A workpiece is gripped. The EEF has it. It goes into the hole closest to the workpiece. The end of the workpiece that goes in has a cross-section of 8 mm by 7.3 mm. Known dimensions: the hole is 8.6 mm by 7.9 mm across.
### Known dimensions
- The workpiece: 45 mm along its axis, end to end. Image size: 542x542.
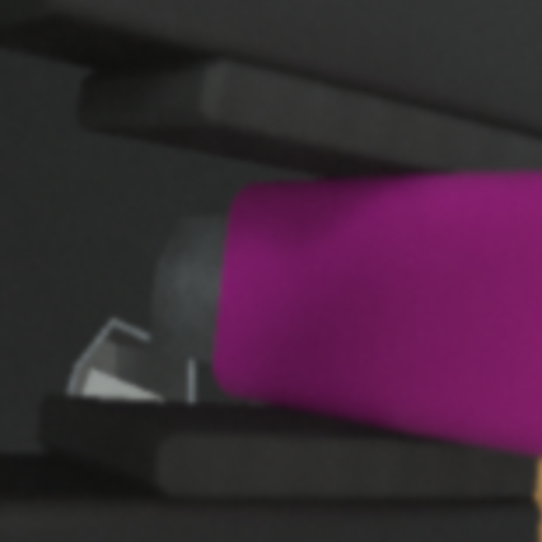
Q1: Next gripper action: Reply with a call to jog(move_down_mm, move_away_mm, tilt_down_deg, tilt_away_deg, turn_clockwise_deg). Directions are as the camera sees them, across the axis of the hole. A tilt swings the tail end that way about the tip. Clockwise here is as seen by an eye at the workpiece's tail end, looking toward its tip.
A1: jog(7.3, 1.9, 1, 2, 16)
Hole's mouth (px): (131, 403)
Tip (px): (214, 289)
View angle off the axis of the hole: 26 degrees
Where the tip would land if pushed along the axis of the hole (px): (126, 279)
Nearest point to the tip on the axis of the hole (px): (219, 427)
